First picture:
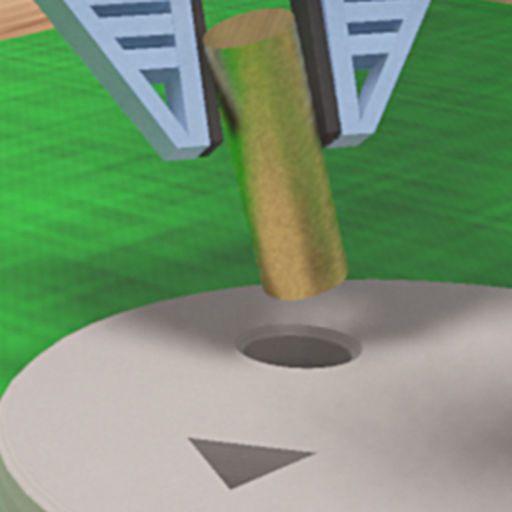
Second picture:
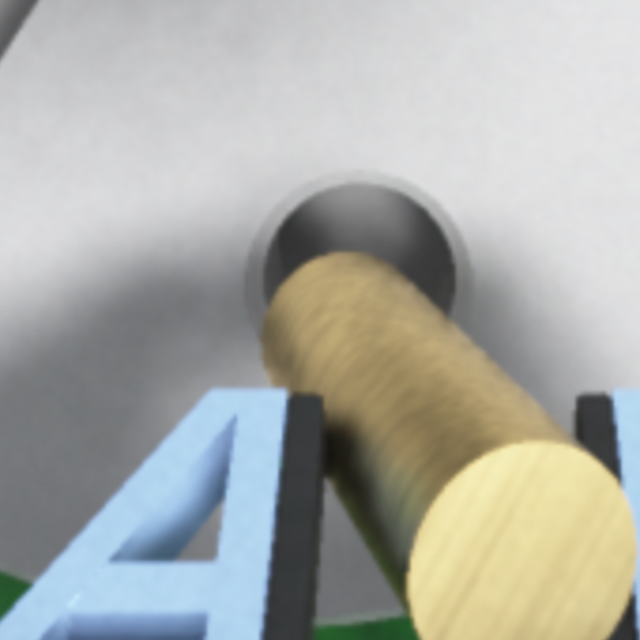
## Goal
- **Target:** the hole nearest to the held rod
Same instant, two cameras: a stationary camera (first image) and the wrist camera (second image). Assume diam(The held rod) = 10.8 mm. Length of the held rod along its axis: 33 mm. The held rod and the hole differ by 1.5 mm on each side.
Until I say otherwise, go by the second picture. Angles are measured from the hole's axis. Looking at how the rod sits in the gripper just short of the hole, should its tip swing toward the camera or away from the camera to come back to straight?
Its tip should swing 5° toward the camera.

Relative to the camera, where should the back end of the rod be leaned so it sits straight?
Away from the camera

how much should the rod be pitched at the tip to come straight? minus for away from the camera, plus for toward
+5°

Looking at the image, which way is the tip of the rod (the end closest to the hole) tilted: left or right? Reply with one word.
left

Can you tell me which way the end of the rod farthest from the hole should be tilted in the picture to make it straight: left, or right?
Left

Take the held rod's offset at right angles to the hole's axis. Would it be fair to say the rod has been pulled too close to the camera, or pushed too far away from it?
pushed

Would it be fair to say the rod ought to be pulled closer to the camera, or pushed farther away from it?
pulled

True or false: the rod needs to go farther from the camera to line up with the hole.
False
